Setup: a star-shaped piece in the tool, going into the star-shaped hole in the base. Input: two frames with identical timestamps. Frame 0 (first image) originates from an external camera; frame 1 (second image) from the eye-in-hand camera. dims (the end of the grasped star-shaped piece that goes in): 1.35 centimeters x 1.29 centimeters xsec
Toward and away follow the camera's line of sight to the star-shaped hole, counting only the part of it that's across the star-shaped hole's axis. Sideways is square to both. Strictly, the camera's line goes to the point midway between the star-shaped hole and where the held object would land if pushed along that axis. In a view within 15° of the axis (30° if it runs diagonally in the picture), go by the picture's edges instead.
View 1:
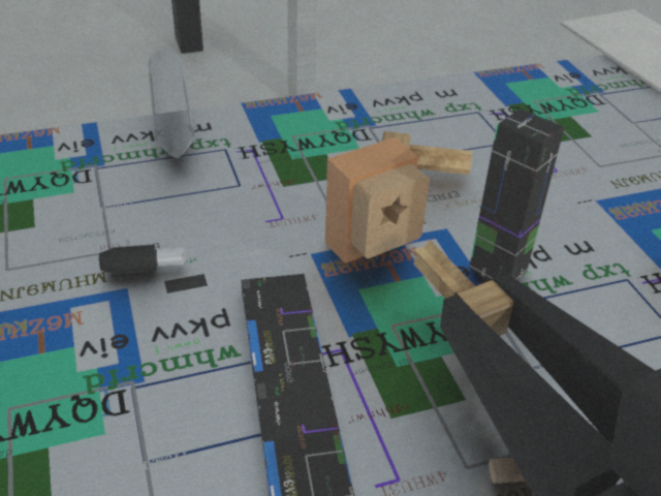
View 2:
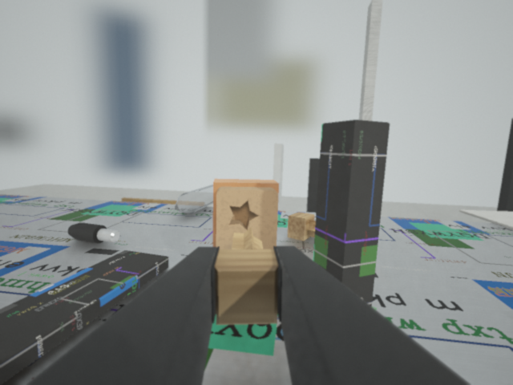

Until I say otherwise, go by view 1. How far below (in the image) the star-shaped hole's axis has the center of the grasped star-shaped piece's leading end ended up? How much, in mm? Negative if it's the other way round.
3.3
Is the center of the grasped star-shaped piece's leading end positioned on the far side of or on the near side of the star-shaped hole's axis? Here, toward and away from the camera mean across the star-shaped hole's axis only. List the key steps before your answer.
View 1: tip at [424, 252], star-shaped hole at [393, 212]
View 2: tip at [246, 241], star-shaped hole at [242, 215]
Let g be the gap along the axis, d the offset away from view 1's camera, and s the offset downward in view 1
s ≈ 3.3 mm
In view 1 it looks 22.6 mm out along the axis: 0.78 g + 0.62 d = 22.6
In view 2 it looks 11.9 mm out along the axis: 0.24 g + 0.88 d + 0.41 s = 11.9
Solving: g = 24.8 mm, d = 5.2 mm
Answer: Far side
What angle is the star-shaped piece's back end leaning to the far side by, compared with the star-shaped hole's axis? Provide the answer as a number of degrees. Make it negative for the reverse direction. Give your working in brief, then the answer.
If it were straight, the star-shaped piece would be seen about 55° from end-on
It's seen about 53° from end-on
Its back end leans 55 - 53 = 2° to the near side, so its tip points to the far side
Answer: -2
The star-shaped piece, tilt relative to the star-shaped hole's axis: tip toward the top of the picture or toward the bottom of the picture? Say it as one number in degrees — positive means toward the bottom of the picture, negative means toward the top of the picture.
-3
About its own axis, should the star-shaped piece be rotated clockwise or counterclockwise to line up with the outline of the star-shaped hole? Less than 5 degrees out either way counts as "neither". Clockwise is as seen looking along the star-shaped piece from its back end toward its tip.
neither
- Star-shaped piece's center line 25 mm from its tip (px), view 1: [456, 286]
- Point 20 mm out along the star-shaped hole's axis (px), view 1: [418, 236]
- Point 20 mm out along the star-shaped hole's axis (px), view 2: [244, 225]
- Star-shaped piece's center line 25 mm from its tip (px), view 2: [246, 262]
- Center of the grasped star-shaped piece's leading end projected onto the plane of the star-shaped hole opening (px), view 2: [243, 226]
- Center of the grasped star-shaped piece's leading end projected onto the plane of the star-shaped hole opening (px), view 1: [393, 222]
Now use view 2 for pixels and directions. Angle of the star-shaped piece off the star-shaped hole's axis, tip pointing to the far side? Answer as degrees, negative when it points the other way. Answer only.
1
